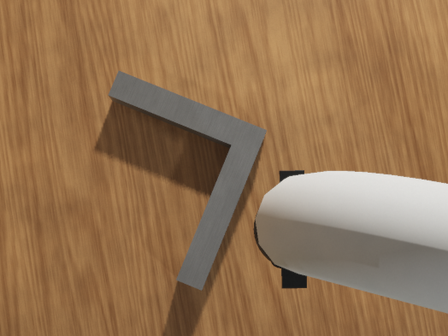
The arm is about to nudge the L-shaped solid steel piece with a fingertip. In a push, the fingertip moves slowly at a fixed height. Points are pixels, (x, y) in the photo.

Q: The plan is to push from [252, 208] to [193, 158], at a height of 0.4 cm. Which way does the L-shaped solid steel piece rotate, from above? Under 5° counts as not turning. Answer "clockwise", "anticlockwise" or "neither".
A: neither
